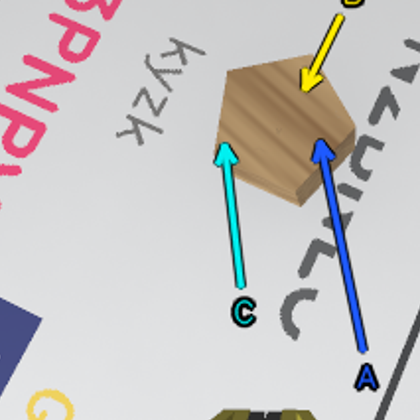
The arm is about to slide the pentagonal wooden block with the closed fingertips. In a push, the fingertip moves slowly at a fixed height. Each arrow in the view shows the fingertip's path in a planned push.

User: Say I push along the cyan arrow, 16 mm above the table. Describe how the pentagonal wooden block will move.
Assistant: It slides, and turns clockwise by about 30° (seen from above).
